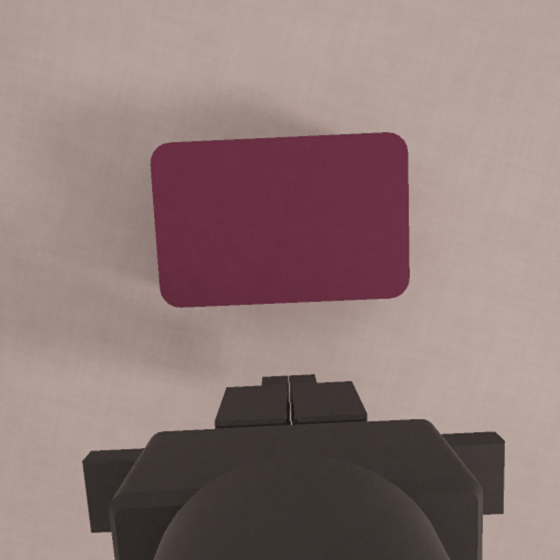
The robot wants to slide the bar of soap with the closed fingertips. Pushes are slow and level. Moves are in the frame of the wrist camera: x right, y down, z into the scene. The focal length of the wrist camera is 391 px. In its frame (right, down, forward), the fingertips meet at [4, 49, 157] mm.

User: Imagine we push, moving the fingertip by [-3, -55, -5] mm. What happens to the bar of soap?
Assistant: It slides along with almost no turn.

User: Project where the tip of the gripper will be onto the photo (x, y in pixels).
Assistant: [283, 265]

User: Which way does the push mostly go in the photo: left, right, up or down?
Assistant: up

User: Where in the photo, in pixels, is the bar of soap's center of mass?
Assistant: [281, 223]
